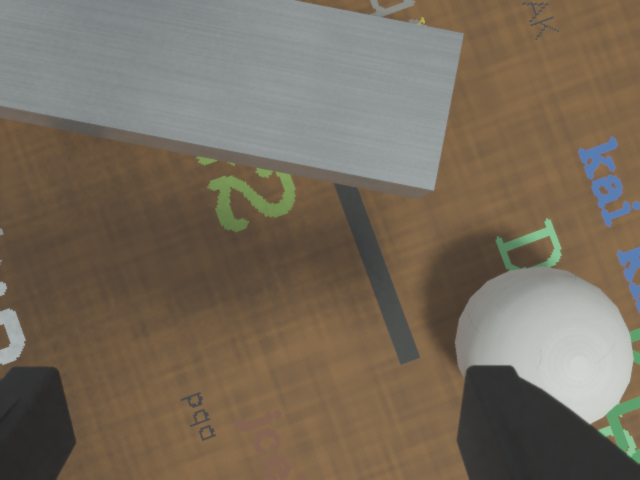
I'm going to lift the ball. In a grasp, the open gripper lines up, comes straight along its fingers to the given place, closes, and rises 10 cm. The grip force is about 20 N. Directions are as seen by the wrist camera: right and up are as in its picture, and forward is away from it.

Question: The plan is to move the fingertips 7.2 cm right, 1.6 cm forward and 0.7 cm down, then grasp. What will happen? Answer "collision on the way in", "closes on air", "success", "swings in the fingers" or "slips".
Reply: closes on air
